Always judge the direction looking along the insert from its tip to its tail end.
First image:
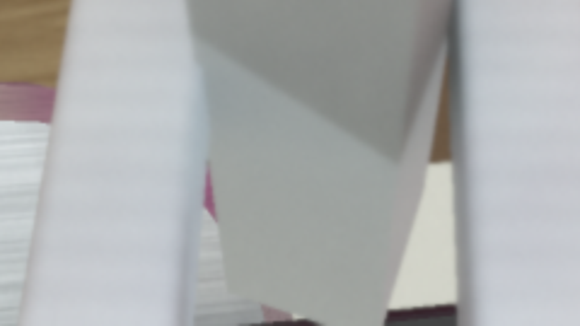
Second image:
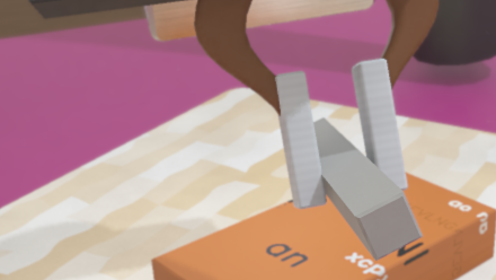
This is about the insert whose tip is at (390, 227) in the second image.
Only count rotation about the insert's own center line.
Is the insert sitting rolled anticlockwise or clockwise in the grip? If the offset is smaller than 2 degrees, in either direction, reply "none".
Anticlockwise

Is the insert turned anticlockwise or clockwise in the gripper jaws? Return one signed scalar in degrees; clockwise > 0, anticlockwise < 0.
-17
